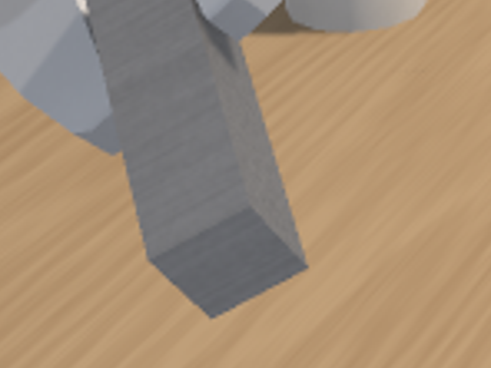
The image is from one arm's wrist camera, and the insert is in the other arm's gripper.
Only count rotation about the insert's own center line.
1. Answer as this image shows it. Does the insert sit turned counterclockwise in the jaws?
no
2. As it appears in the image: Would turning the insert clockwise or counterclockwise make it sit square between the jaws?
counterclockwise
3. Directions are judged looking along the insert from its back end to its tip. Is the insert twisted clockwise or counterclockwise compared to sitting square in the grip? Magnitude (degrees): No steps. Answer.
13° counterclockwise
